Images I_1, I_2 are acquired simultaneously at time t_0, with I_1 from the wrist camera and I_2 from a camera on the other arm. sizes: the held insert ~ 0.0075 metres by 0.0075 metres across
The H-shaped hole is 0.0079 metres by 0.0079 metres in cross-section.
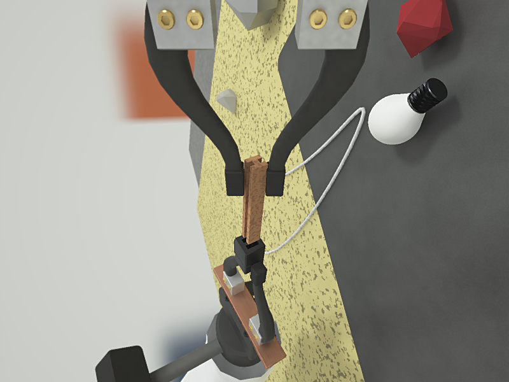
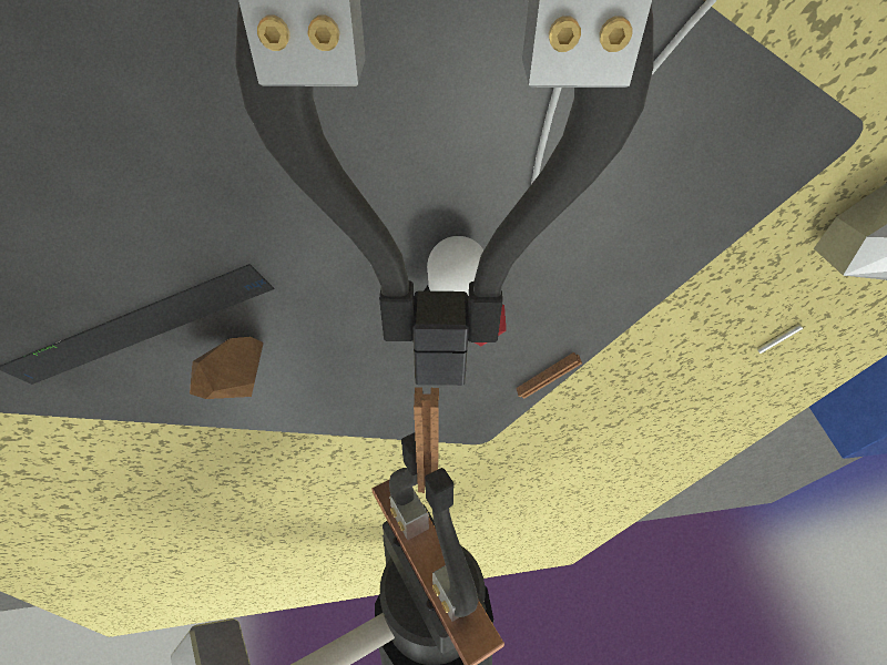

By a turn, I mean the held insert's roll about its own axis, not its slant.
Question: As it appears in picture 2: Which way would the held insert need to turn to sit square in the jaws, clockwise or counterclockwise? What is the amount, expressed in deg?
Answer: 30.6° counterclockwise
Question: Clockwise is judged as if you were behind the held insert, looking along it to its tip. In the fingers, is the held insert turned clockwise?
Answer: no
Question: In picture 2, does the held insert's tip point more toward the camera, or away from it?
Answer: toward
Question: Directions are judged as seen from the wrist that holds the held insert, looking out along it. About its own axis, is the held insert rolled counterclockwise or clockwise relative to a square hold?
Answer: counterclockwise
